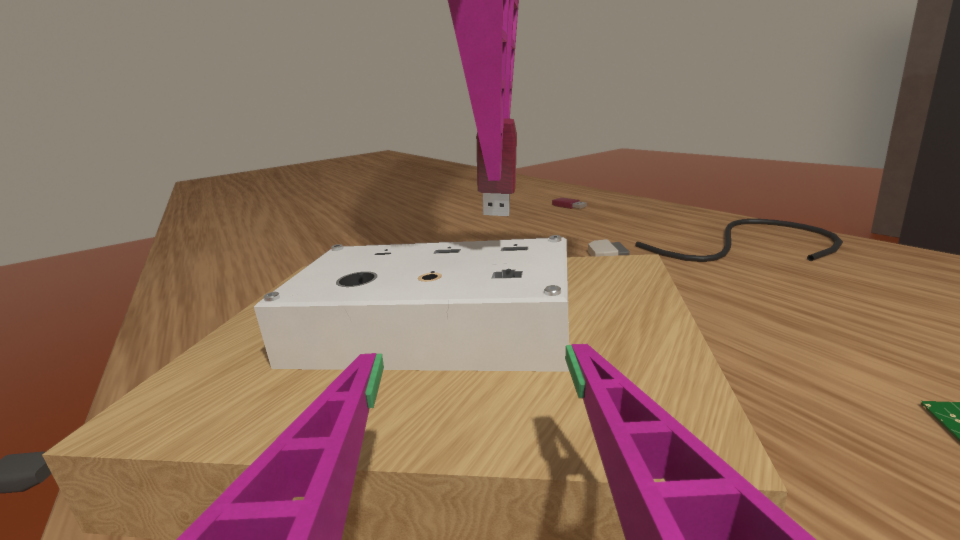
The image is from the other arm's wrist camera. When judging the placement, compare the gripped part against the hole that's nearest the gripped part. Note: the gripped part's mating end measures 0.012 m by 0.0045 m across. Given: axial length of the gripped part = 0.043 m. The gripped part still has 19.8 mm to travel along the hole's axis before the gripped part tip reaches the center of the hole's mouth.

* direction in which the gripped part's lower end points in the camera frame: [0.02, 0.82, 0.57]
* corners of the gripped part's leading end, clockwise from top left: [484, 210], [509, 212], [508, 216], [483, 215]

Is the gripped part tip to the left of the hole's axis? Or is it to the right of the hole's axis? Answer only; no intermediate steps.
left

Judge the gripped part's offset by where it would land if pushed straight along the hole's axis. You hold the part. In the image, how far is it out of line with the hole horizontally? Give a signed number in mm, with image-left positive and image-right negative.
+7.3 mm
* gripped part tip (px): [496, 213]

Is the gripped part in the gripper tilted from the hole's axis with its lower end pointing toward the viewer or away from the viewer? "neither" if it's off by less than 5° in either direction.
away

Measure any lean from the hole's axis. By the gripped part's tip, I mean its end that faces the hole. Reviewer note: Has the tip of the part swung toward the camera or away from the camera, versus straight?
The tip has swung 14° away from the camera.

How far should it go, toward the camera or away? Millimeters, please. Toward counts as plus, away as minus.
-5.8 mm
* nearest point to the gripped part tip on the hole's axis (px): [511, 209]
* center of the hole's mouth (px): [514, 248]
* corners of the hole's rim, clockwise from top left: [502, 247], [527, 246], [526, 249], [501, 250]

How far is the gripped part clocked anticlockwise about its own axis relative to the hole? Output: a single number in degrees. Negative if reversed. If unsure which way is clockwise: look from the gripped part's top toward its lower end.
0
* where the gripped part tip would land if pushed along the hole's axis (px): [499, 253]
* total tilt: 14°
